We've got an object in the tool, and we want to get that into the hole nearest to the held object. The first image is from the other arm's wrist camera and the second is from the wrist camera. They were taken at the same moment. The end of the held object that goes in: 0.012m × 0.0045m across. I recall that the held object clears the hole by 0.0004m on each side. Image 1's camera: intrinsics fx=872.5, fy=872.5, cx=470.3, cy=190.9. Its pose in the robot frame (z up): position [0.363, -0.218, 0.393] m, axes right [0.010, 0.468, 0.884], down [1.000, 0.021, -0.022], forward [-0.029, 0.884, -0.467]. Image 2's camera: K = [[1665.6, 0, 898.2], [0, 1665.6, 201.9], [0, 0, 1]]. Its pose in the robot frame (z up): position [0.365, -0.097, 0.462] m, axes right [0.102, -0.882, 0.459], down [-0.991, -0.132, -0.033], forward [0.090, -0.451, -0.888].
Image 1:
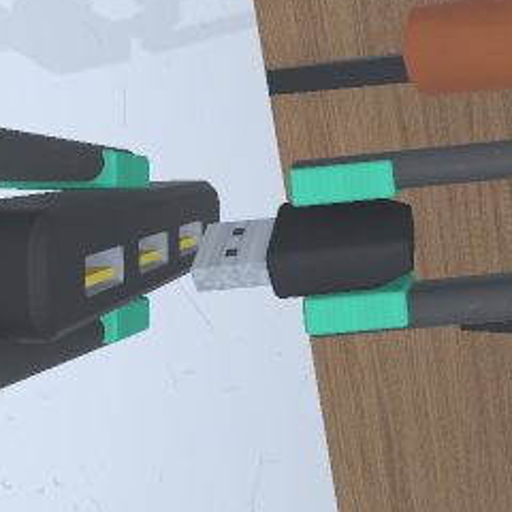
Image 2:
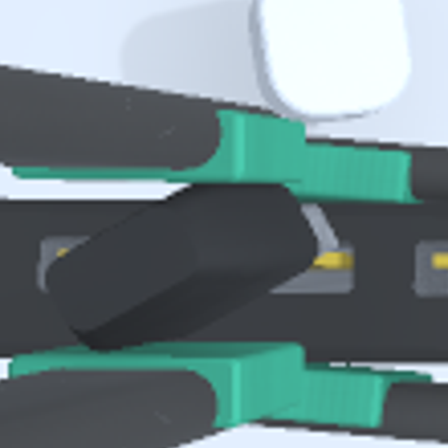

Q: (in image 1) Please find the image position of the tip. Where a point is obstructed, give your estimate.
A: [202, 257]
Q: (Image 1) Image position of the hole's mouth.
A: [154, 251]
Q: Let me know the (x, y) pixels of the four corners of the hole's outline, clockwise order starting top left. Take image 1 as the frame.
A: [138, 239], [167, 230], [168, 262], [140, 274]
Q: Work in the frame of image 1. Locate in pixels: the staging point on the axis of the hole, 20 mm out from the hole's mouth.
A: [281, 250]
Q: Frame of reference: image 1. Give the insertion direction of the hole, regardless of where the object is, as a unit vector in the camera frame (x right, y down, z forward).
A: [-1.00, 0.01, -0.02]
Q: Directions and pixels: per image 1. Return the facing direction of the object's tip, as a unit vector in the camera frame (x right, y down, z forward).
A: [-0.99, 0.10, 0.03]
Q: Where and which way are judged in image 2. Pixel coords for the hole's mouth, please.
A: [289, 267]
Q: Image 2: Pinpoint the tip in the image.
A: [274, 255]
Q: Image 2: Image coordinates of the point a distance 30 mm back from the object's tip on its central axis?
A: [137, 267]
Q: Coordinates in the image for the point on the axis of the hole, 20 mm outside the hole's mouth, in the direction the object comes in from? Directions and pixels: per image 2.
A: [202, 255]
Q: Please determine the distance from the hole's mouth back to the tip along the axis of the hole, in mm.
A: 8 mm
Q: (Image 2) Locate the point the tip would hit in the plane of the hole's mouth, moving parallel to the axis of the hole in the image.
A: [306, 260]
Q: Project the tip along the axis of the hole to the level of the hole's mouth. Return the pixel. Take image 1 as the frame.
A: [150, 257]
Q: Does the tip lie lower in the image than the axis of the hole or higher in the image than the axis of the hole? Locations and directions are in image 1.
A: Lower
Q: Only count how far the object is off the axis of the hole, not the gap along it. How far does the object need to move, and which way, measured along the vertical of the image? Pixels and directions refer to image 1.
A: 1 mm toward the top
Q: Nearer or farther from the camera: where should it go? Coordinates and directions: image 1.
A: farther
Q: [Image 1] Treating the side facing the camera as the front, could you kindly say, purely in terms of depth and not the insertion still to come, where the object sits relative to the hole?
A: In front of it
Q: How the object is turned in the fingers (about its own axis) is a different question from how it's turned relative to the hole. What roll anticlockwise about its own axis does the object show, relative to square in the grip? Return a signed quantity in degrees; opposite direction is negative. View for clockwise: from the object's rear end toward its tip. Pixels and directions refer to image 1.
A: 30
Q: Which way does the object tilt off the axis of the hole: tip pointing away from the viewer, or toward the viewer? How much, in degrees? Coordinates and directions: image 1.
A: Away, 3 deg
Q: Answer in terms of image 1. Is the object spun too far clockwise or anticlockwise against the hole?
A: anticlockwise
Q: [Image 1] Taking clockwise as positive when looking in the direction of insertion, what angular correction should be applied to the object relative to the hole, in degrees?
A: 30°
